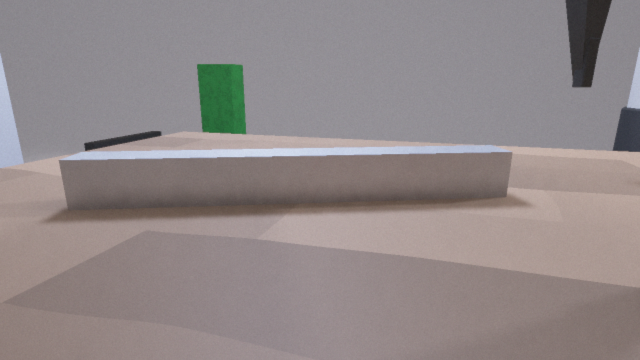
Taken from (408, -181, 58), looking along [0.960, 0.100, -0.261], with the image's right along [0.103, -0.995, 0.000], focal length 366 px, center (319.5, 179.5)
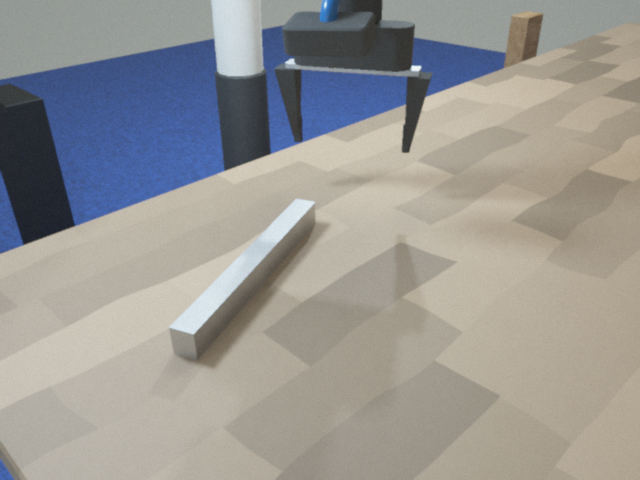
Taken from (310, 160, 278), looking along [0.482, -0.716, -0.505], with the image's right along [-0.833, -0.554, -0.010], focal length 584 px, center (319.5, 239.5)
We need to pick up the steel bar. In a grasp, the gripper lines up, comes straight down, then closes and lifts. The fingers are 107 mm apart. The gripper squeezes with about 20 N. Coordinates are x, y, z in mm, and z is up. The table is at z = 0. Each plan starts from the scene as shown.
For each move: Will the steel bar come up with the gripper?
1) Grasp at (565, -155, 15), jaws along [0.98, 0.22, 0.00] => Yes.
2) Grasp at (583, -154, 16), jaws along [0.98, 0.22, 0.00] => Yes.
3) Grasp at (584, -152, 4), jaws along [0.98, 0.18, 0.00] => Yes.
